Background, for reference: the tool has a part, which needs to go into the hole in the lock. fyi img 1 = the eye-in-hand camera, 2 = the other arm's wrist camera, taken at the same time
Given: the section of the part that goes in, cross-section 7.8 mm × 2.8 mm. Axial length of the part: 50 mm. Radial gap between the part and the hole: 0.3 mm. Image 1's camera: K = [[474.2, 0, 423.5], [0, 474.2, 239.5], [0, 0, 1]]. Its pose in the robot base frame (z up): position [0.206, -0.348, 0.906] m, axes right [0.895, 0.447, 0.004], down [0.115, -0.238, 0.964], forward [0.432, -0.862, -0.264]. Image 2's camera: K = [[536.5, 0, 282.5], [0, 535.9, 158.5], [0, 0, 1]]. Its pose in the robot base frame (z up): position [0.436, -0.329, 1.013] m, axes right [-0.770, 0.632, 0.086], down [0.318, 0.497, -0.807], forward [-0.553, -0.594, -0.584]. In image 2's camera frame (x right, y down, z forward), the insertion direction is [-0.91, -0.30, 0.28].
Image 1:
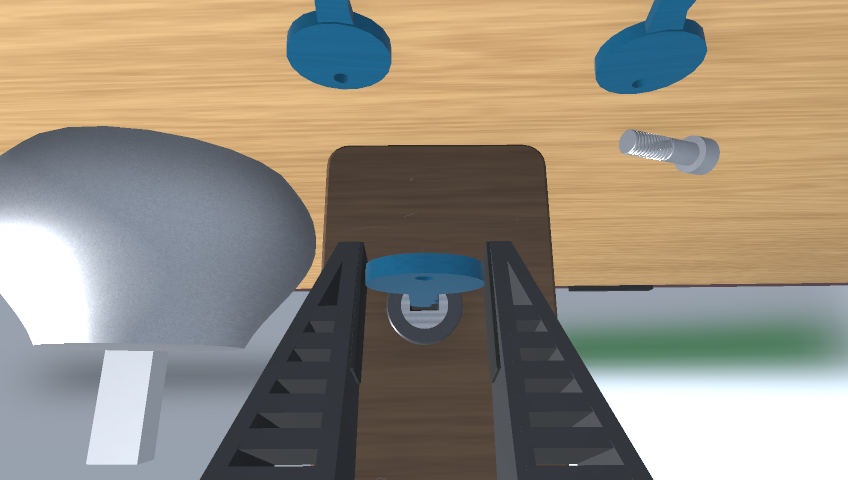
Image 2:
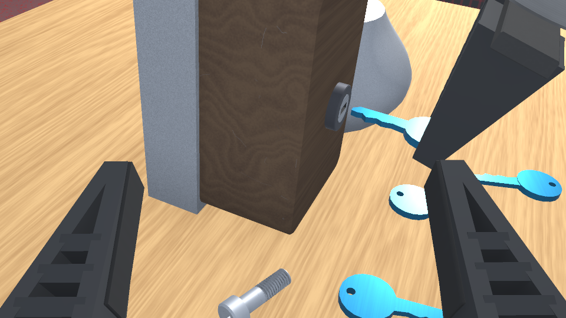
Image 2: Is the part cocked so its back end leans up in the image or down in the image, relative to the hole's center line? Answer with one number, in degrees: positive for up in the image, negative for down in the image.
0

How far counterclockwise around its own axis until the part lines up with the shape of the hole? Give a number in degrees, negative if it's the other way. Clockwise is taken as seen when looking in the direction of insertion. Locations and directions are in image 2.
0

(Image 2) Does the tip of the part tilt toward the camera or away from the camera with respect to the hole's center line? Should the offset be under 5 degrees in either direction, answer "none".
none
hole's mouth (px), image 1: (424, 304)
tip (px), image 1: (424, 302)
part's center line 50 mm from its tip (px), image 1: (425, 262)
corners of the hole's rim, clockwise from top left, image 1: (410, 298), (439, 298), (439, 310), (410, 310)
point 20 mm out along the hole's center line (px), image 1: (424, 294)
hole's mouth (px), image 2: (343, 108)
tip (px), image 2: (351, 111)
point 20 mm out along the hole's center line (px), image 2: (384, 120)
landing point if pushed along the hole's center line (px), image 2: (343, 108)
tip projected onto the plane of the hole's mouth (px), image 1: (424, 304)
